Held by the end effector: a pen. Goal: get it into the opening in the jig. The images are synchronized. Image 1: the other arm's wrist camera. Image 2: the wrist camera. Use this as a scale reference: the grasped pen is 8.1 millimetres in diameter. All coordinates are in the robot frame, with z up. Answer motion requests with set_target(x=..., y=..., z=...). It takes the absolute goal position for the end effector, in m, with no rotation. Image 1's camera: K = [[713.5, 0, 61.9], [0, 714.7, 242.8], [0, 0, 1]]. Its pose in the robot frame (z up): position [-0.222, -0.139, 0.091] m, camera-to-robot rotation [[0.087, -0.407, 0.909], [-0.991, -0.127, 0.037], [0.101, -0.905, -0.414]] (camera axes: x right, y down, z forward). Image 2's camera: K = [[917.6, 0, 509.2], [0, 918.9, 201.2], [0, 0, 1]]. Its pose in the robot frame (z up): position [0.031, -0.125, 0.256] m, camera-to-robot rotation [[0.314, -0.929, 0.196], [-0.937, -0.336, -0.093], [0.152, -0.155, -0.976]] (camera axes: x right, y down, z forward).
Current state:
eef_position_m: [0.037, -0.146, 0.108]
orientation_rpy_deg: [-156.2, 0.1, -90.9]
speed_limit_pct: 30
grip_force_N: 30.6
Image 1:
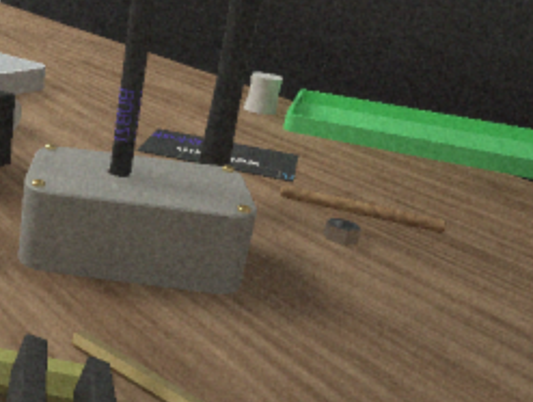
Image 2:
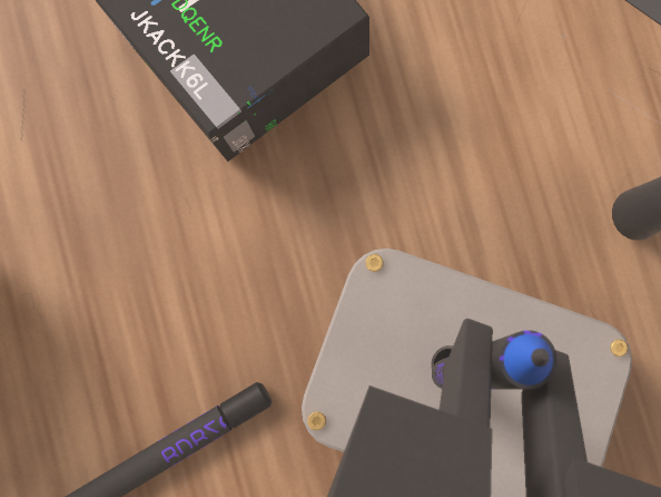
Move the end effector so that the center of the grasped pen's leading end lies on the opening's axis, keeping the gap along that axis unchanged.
set_target(x=0.040, y=-0.146, z=0.108)
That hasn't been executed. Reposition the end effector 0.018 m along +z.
set_target(x=0.037, y=-0.146, z=0.126)
